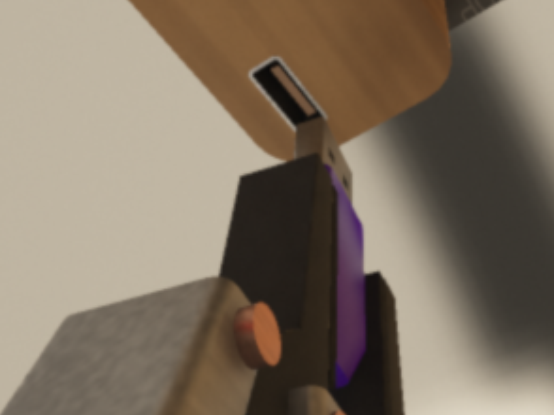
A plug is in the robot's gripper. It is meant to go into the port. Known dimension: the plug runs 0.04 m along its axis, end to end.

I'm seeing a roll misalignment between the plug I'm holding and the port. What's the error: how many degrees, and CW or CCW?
13° CW
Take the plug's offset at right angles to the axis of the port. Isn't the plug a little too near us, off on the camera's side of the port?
No
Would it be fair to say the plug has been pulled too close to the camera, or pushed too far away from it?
pushed
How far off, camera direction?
4.9 mm too far from the camera.
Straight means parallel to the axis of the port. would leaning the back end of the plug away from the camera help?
no
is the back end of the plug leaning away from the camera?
yes
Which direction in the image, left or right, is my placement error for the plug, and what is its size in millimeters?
Right, 6.7 mm
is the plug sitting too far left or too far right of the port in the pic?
too far right
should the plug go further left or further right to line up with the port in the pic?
further left
